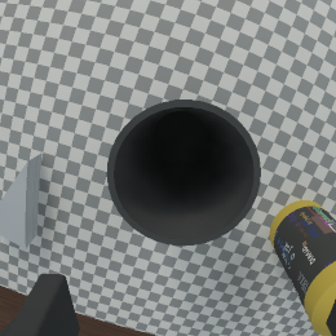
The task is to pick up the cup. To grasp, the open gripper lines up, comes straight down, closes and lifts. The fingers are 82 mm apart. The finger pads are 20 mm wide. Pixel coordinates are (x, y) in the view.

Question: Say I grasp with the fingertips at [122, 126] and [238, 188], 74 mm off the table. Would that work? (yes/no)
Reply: yes
